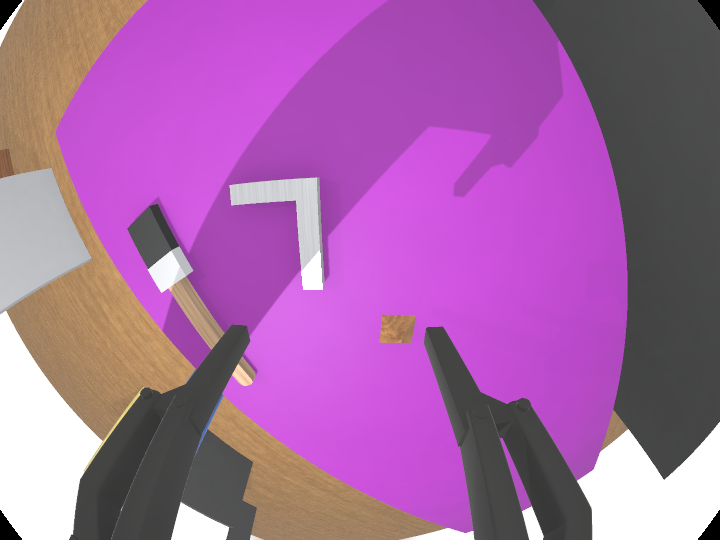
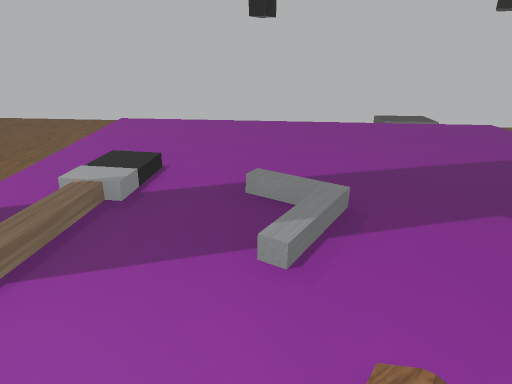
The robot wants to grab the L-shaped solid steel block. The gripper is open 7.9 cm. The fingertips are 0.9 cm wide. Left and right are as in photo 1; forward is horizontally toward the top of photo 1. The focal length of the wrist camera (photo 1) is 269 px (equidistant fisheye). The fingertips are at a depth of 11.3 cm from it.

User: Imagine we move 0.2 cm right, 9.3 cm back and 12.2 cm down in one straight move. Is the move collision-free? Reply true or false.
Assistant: false

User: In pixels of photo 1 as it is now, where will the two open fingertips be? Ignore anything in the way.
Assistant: (310, 342) and (389, 342)

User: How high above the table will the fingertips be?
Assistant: -1.9 cm

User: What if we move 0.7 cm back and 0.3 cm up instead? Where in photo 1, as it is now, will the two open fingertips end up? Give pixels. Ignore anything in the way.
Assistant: (250, 349) and (423, 352)

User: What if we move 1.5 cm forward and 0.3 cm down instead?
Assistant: (244, 302) and (427, 303)

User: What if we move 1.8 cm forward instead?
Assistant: (241, 298) and (429, 299)

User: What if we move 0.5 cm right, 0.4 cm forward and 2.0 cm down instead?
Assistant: (269, 305) and (426, 305)

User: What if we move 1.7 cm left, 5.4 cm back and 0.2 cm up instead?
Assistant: (242, 410) and (381, 418)

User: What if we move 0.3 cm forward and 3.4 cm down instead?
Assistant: (268, 295) and (411, 295)

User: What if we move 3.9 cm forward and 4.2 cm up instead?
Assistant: (172, 299) and (479, 301)

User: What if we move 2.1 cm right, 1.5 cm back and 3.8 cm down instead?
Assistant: (308, 320) and (441, 319)
